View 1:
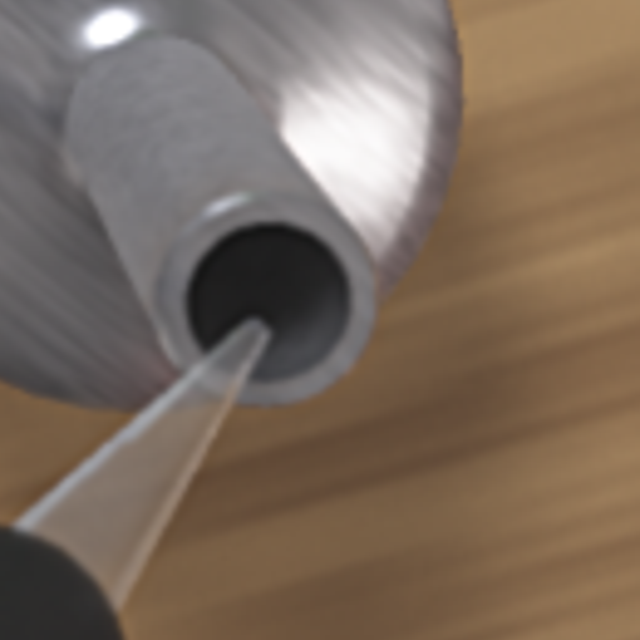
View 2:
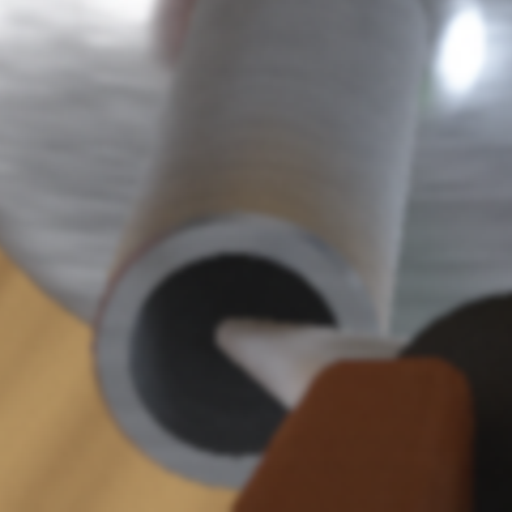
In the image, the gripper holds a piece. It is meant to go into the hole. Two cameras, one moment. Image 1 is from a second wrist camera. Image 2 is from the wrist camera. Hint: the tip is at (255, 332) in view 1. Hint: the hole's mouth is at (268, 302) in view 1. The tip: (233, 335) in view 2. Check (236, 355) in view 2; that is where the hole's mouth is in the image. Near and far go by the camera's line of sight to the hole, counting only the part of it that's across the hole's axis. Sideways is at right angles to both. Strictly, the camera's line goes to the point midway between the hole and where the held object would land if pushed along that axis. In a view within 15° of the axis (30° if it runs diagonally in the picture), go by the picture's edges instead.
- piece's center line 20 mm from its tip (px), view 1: (167, 441)
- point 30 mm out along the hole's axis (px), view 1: (369, 461)
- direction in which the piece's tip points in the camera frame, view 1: [0.39, -0.19, 0.90]
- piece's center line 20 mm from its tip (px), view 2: (331, 378)
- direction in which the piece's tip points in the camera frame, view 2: [-0.29, 0.10, 0.95]
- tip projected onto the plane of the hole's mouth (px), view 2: (236, 320)
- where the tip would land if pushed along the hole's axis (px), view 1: (249, 323)

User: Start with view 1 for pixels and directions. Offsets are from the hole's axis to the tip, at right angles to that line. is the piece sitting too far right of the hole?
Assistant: no

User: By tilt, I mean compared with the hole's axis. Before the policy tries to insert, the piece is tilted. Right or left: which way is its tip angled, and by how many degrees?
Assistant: Right, 20 degrees

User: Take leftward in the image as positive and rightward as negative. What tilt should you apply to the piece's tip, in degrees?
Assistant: 20°

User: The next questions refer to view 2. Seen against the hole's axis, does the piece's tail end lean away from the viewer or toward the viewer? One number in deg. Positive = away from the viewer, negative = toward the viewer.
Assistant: -19

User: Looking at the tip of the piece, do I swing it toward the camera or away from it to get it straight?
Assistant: Toward
